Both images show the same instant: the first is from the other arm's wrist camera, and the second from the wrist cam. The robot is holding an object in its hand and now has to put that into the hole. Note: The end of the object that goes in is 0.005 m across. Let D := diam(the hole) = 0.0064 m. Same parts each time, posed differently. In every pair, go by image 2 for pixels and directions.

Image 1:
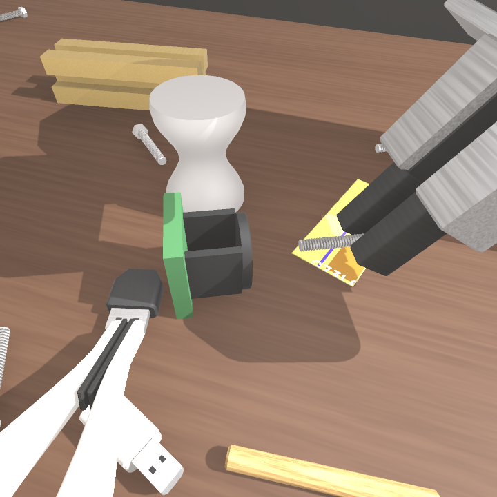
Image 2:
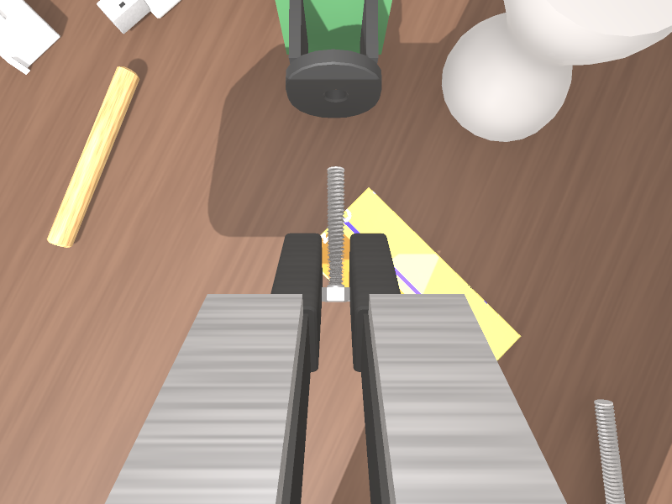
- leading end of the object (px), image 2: [335, 168]

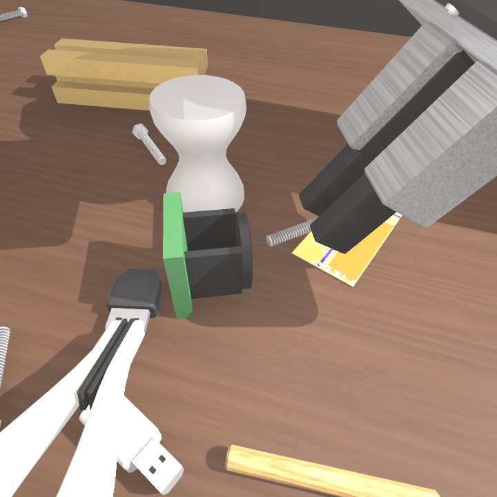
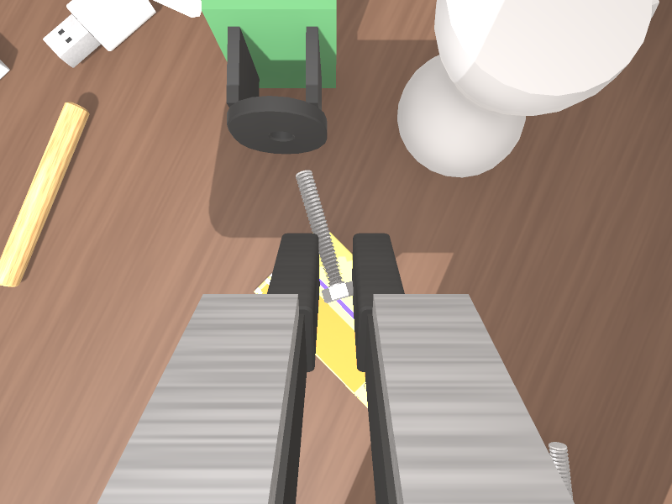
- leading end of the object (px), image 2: [303, 173]

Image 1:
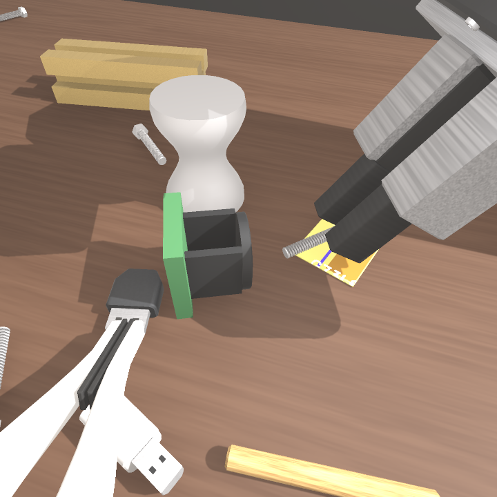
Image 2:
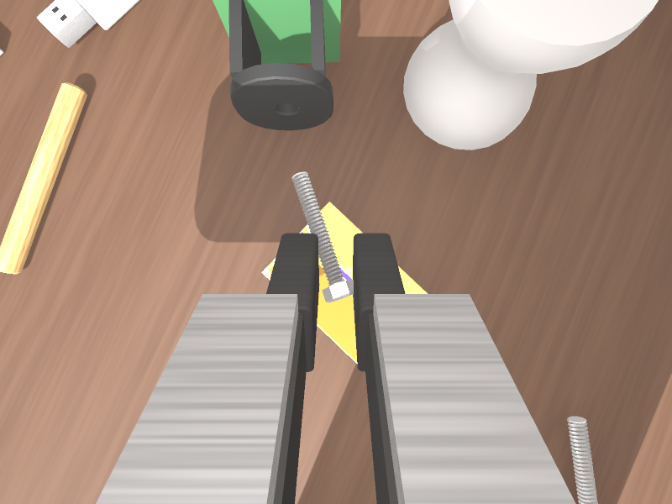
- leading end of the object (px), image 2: [299, 175]

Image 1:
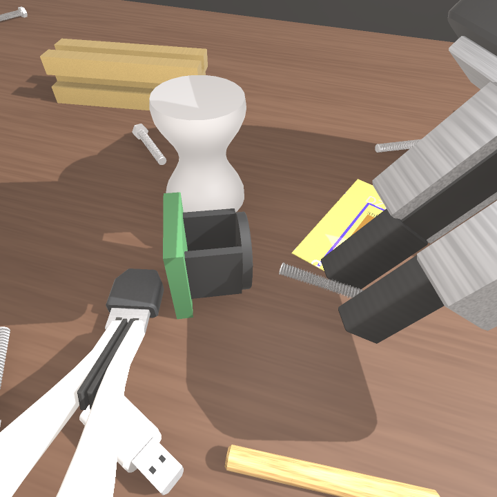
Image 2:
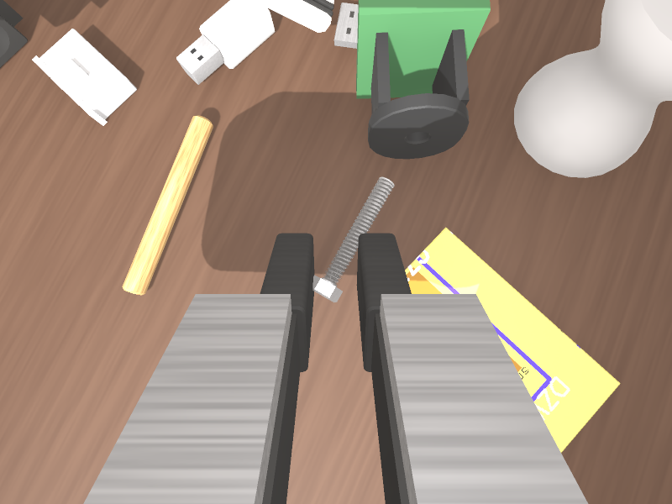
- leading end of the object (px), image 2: [387, 181]

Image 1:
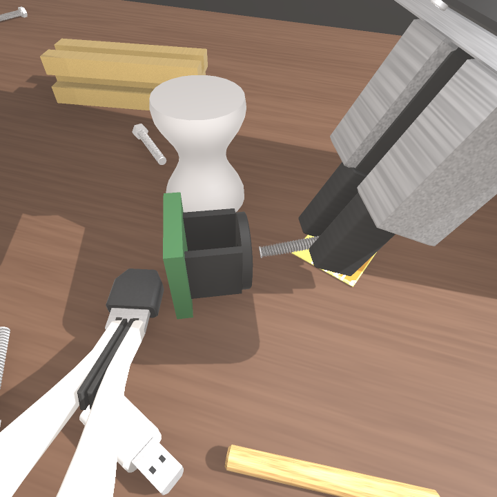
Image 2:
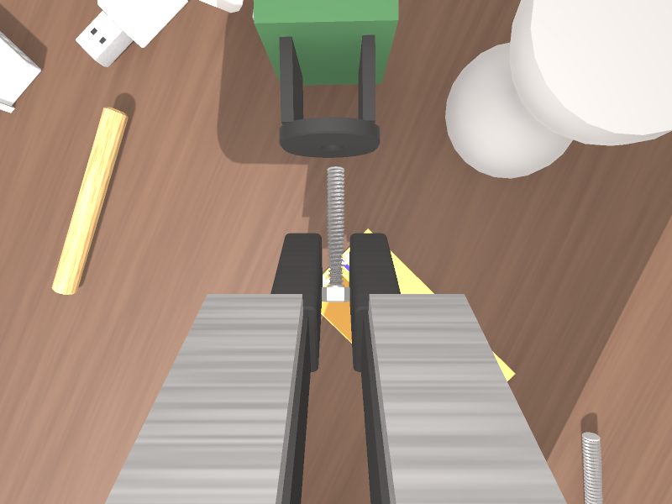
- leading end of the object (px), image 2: [335, 168]

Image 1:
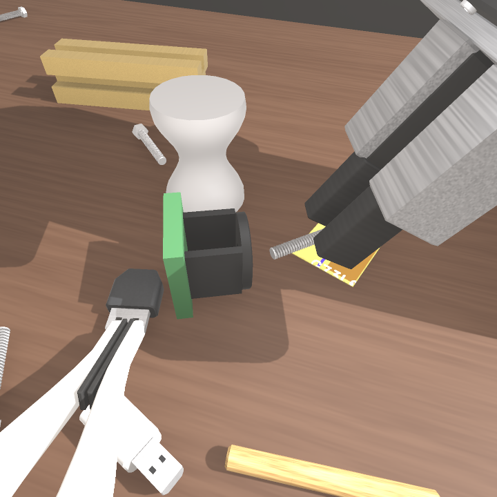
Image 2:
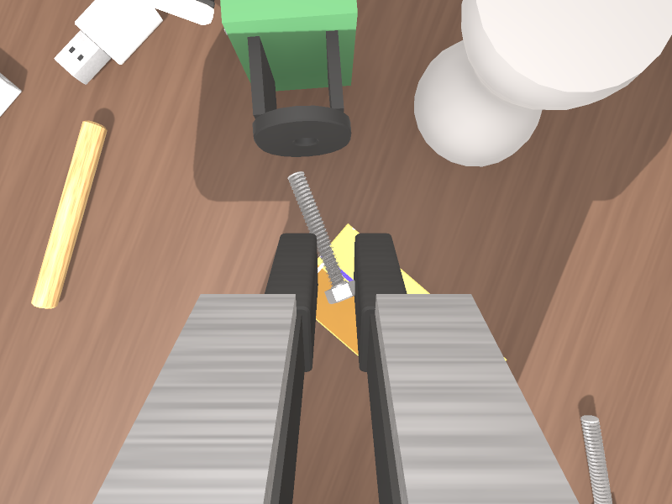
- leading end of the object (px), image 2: [295, 174]
